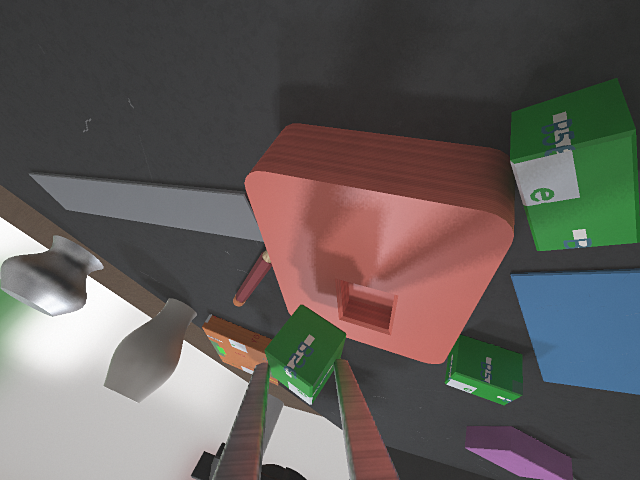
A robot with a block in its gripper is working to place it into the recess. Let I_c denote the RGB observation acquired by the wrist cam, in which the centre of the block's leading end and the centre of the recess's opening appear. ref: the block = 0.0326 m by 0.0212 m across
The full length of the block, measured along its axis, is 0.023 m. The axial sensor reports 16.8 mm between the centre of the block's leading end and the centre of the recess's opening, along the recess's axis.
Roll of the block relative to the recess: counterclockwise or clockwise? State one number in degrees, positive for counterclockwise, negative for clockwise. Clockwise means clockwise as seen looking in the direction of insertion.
-8
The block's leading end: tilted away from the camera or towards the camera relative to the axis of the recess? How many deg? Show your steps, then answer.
Leading end at (322, 333)
20 mm back along its center line: (293, 373)
If it were straight, that would be at (304, 379)
The difference has a component of 0.3 px away from the camera
At about 0.65 px/mm, that's 0.3 / 0.65 = 0.5 mm
Its rear end leans asin(0.5 / 20) = 1° that way, so its leading end points towards the camera
Answer: 1 degree towards
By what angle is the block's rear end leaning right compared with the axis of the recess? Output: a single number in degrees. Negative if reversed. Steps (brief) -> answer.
Leading end at (322, 333)
20 mm back along its center line: (293, 373)
If it were straight, that would be at (304, 379)
The difference has a component of 12.1 px left
At about 2.57 px/mm, that's 12.1 / 2.57 = 4.7 mm
Its rear end leans asin(4.7 / 20) = 14° that way, so its leading end points right
Answer: -14
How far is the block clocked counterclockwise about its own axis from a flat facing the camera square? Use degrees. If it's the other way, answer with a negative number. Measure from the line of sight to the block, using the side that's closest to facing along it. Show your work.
Across its leading end, its midline runs from (303, 320) to (342, 346)
Square to the camera, that would run from (304, 318) to (341, 347)
So it's rolled about 10° counterclockwise
Answer: 10
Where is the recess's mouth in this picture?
(364, 309)
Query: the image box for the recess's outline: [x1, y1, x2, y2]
[338, 281, 393, 333]
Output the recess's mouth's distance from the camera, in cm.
14.9 cm
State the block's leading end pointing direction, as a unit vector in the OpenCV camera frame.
[0.57, -0.65, 0.50]
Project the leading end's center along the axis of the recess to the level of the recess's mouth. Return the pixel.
(335, 299)
